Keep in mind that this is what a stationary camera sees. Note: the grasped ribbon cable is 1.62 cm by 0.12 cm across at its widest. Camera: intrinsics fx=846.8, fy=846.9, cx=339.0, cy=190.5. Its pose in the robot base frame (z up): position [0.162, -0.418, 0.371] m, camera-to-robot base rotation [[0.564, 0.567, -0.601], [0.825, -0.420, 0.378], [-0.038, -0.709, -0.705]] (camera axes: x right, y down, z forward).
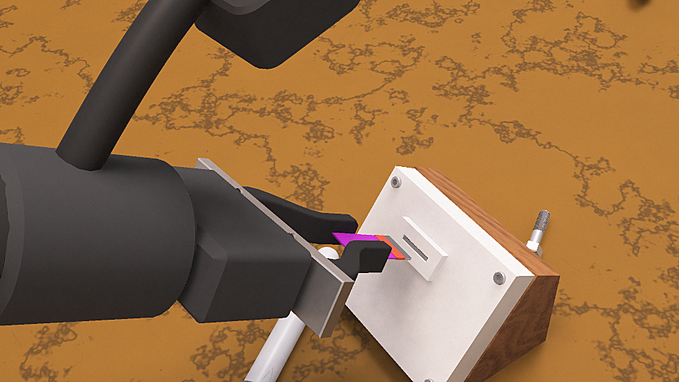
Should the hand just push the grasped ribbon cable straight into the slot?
Yes. It's lined up and straight, so slide it straight in.
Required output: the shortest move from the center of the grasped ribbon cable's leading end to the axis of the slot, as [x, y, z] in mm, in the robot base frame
[-0.1, 0.0, 0.0]
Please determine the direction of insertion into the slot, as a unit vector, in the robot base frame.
[0.00, 0.81, -0.58]
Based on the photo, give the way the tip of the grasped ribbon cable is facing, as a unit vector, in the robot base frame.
[0.01, 0.81, -0.59]
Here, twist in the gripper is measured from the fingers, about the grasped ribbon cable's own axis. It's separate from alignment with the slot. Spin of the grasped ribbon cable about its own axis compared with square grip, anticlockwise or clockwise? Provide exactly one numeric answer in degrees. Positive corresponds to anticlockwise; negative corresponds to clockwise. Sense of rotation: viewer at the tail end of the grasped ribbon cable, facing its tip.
-7
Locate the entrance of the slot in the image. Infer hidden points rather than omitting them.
[414, 248]
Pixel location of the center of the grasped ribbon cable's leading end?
[399, 247]
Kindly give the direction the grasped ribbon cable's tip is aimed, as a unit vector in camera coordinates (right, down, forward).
[0.69, 0.08, 0.72]
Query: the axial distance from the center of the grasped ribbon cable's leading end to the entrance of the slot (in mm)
10 mm
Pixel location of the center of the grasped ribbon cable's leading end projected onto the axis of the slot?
[399, 247]
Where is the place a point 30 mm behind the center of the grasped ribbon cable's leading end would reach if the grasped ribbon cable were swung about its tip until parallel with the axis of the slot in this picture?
[353, 246]
